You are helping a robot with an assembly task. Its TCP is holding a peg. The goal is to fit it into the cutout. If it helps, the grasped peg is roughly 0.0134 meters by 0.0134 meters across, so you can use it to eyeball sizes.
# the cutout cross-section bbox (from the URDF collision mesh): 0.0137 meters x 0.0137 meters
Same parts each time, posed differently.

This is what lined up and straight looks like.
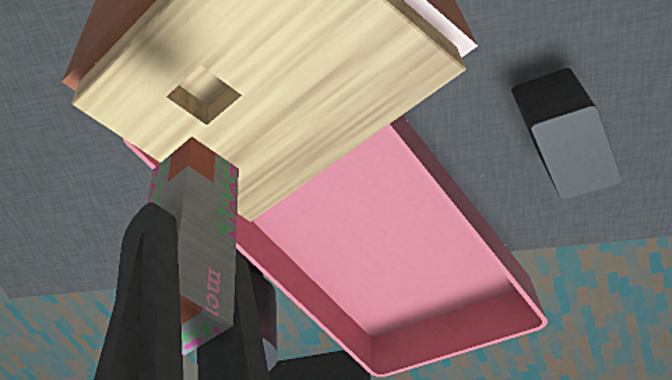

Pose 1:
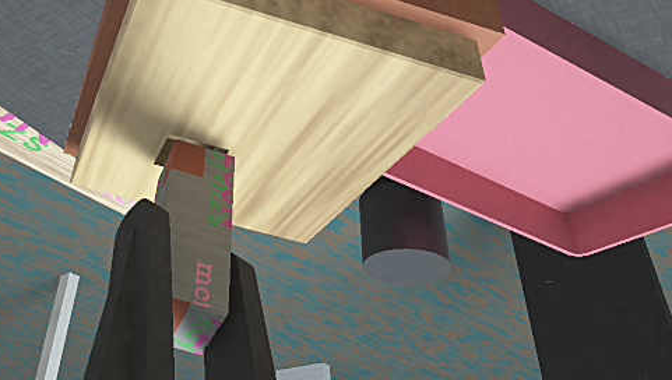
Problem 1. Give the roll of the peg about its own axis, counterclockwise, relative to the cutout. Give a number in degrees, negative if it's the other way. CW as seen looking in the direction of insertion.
0
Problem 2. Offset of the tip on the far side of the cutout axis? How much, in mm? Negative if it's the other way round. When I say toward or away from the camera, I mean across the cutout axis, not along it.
0
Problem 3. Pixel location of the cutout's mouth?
(190, 157)
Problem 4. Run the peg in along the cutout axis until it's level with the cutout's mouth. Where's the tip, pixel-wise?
(196, 159)

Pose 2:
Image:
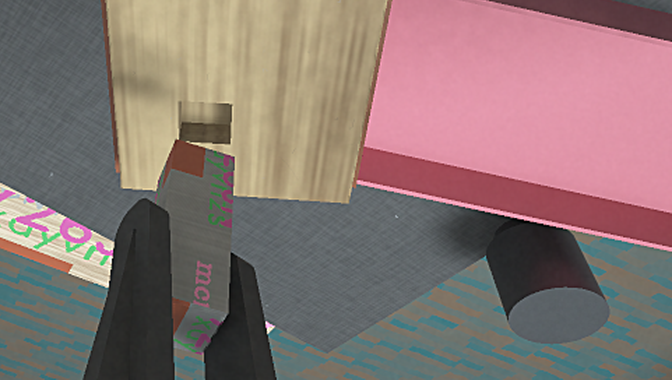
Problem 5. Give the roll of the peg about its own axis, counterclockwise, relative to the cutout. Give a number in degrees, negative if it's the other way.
-18
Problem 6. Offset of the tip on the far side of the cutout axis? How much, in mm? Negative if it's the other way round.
-8
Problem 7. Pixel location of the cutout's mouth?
(204, 123)
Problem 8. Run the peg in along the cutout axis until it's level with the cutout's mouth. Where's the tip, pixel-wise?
(203, 98)

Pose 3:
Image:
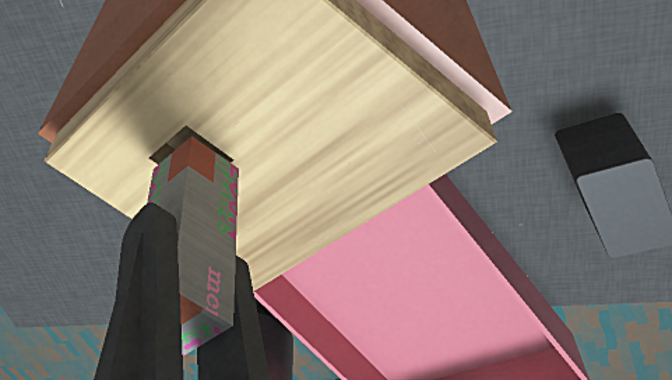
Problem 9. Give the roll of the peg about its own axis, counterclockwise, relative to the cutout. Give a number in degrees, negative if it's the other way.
-1
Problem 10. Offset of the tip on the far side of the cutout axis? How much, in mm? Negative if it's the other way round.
1
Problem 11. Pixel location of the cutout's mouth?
(190, 159)
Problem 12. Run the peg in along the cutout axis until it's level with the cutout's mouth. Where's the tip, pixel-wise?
(196, 164)

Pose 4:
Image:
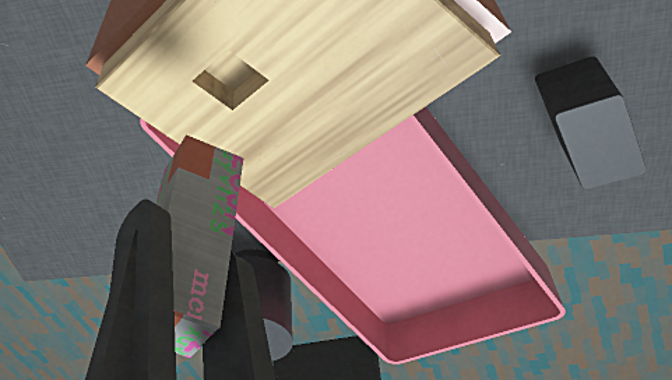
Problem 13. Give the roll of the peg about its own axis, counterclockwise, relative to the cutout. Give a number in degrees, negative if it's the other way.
17
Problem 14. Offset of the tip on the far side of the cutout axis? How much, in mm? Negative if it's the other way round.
2
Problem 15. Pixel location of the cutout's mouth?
(230, 80)
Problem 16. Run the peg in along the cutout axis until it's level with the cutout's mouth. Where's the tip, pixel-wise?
(212, 86)

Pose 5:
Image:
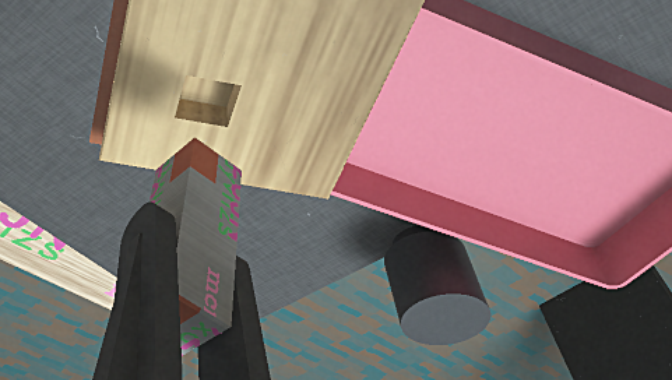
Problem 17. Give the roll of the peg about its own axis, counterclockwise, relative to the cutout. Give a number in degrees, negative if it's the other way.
-27
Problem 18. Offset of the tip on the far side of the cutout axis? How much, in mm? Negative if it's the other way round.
2
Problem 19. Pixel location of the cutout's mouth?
(207, 101)
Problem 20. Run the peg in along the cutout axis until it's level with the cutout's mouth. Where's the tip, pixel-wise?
(199, 107)

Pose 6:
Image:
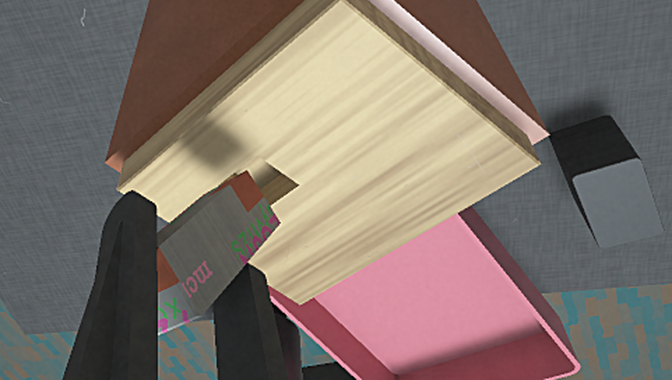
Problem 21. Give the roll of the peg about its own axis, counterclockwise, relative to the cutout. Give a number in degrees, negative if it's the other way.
-7
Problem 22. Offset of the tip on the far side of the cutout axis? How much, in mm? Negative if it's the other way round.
-4
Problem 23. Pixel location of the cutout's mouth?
(258, 185)
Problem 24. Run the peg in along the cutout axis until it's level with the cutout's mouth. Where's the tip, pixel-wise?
(243, 173)

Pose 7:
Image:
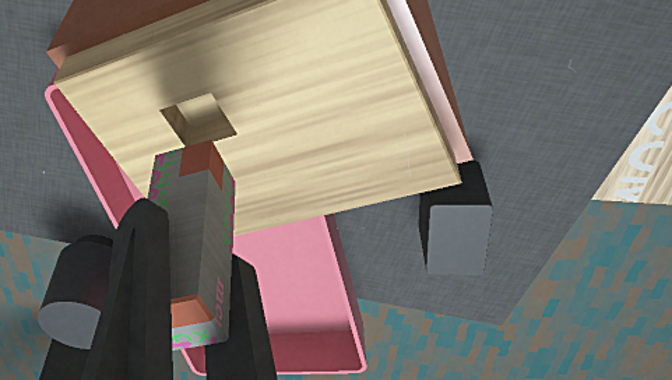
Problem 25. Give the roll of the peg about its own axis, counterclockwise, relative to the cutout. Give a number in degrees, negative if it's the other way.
-4
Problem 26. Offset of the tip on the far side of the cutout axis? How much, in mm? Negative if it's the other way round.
2
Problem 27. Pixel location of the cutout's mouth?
(198, 122)
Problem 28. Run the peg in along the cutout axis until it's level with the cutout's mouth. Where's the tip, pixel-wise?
(202, 129)
